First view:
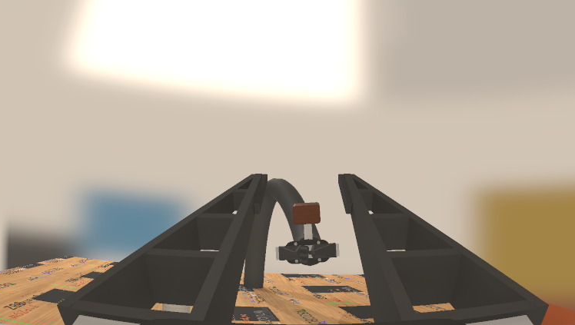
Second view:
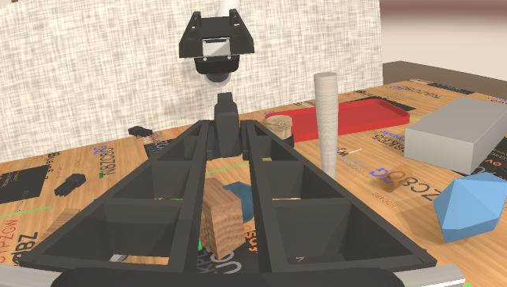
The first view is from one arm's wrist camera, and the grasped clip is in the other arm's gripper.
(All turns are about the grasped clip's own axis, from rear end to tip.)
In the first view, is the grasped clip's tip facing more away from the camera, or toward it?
Toward
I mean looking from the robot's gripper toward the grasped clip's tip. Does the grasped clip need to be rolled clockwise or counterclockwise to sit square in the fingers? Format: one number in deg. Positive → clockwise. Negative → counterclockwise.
6
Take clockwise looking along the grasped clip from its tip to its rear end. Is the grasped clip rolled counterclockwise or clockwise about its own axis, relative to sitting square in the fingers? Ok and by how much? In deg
Clockwise, 6°
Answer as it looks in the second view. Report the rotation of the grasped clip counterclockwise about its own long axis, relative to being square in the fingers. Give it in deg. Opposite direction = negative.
6
